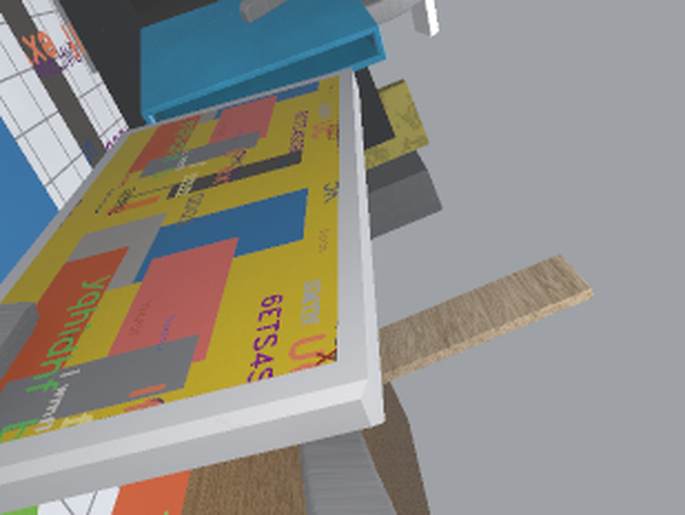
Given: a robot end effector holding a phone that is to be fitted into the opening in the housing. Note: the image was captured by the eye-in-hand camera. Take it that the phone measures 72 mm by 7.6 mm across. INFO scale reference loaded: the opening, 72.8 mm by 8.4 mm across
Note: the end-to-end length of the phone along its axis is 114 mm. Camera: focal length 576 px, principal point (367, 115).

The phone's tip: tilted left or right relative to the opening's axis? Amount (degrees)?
13° right

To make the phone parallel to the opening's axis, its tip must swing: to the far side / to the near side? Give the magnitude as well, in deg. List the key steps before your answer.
Tip at (241, 109)
50 mm back along its center line: (205, 197)
If it were straight, that would be at (269, 226)
The difference has a component of 37.7 px to the near side
At about 3.16 px/mm, that's 37.7 / 3.16 = 11.9 mm
Its tail end leans asin(11.9 / 50) = 14° that way, so its tip points to the far side
Answer: 14° to the near side

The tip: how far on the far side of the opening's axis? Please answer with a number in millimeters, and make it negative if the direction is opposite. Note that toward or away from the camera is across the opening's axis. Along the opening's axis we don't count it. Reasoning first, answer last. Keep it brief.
Tip at (241, 109), opening at (269, 85)
Gap along the axis ≈ 7.7 mm
Pushed straight in, it lands at (237, 95)
Its miss has a component of 2.1 px to the far side
Scale that way ≈ 2.69 px/mm
Offset = 2.1 / 2.69 = 0.8 mm
Answer: 0.8

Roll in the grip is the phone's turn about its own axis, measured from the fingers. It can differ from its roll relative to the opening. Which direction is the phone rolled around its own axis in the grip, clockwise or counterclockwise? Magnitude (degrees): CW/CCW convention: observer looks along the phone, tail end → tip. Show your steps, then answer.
Across its tip, its midline runs from (134, 139) to (351, 78)
Square in the fingers, that would run from (124, 111) to (355, 107)
So it's rolled about 15° counterclockwise
Answer: 15° counterclockwise
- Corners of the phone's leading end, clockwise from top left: (130, 132), (348, 71), (353, 86), (137, 146)
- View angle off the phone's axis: 25°
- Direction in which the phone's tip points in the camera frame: [-0.04, -0.40, 0.91]
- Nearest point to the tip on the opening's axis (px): (273, 98)
